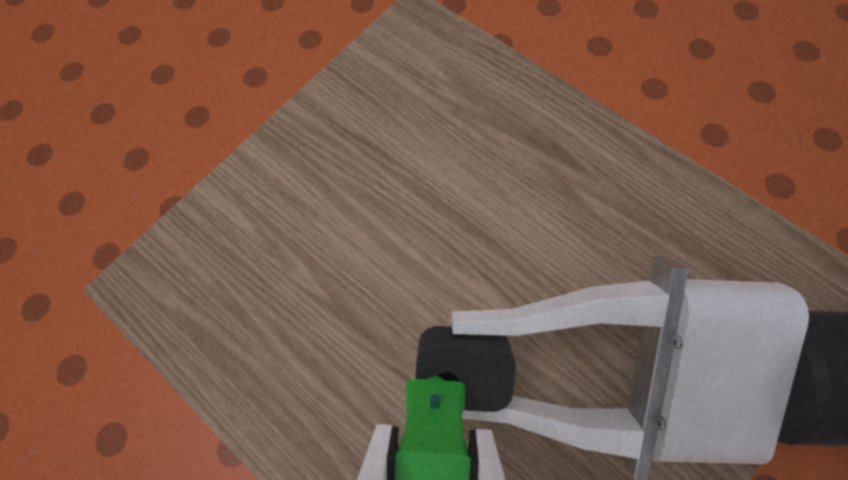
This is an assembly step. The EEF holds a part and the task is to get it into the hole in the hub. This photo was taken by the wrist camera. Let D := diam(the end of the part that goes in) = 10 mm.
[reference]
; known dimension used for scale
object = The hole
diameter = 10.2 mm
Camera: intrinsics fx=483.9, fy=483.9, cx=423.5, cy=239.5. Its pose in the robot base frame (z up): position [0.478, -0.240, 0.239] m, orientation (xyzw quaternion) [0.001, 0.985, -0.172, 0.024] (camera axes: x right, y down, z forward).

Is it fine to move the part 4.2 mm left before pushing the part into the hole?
Not yet. That move goes the wrong way. Shift the part 4.2 mm right. Then slide it straight in.
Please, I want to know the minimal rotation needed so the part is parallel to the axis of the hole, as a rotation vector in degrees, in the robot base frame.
[0, 0, 0]
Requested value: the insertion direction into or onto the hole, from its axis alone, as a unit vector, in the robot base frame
[0.00, -0.56, -0.83]
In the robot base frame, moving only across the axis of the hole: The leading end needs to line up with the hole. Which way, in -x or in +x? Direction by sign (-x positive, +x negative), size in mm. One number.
4.2
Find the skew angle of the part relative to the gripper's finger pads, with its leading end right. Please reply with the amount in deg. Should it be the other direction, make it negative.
0
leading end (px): [435, 384]
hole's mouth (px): [446, 384]
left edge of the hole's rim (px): [432, 384]
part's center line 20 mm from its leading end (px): [434, 417]
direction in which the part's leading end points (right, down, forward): [0.04, -0.25, 0.97]
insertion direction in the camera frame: [0.04, -0.25, 0.97]
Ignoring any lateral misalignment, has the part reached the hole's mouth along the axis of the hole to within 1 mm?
yes
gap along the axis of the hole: 0.2 mm
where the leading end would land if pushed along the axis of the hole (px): [435, 384]
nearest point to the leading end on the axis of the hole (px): [446, 384]
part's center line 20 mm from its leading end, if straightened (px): [434, 417]
